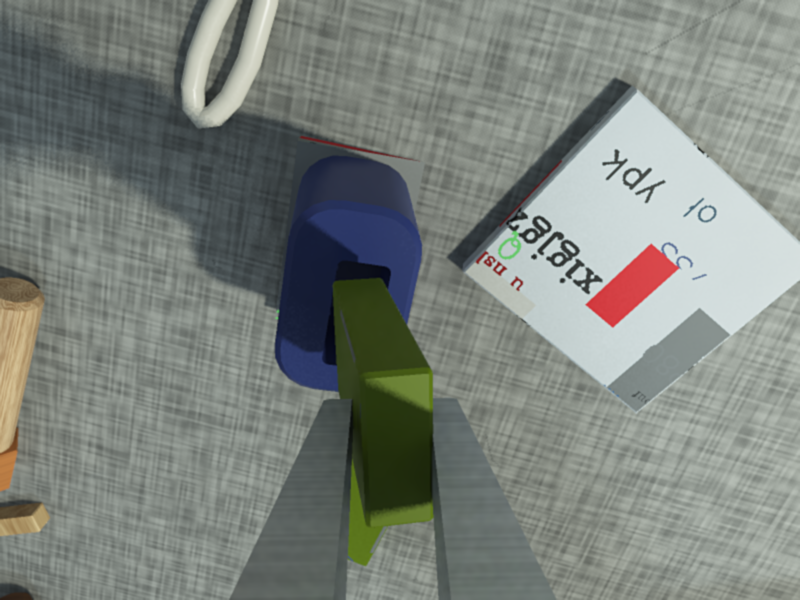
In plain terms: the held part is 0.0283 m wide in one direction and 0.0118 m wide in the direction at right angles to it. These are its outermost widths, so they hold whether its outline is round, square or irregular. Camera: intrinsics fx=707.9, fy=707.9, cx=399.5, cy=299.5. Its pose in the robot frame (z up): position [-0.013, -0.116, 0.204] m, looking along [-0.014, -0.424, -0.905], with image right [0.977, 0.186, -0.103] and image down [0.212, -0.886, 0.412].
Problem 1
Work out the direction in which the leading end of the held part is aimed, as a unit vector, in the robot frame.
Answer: [-0.24, -0.18, -0.96]
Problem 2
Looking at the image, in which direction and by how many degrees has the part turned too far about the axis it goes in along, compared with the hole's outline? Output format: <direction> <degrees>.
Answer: counterclockwise 11.0
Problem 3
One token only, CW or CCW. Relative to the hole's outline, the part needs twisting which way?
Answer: CW
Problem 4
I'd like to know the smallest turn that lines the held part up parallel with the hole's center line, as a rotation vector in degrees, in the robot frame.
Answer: [10, -4, -2]
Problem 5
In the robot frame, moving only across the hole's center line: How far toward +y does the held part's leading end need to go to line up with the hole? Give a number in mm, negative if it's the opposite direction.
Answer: -1.3
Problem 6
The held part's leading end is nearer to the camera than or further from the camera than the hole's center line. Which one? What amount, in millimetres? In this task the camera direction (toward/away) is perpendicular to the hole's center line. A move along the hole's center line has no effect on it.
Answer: Nearer, 1.1 mm
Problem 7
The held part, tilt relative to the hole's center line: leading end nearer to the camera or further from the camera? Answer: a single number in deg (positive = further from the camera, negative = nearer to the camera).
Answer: 9.4
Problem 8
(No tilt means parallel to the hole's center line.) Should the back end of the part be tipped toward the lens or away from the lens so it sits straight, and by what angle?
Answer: Away from the lens, 9.4°
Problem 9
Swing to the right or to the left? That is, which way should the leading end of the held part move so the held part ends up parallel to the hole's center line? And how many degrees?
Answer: Right, 5.8 deg
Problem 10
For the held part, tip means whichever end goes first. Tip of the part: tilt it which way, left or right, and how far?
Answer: 5.8° to the right
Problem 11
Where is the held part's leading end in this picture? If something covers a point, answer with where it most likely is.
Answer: (359, 335)
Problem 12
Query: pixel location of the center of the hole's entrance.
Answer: (355, 317)
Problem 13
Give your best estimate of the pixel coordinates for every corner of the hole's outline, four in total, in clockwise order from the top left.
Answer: (338, 259), (392, 267), (371, 370), (321, 363)
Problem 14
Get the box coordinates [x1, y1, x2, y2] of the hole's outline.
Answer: [321, 259, 392, 370]
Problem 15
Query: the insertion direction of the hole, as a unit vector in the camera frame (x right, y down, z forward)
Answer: [-0.06, -0.44, 0.89]
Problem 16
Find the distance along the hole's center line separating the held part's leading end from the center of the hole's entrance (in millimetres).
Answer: 12.0 mm
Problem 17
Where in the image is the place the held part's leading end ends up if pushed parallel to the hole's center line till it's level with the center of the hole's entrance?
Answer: (359, 312)
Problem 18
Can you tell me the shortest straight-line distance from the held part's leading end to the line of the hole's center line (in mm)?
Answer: 1.5 mm
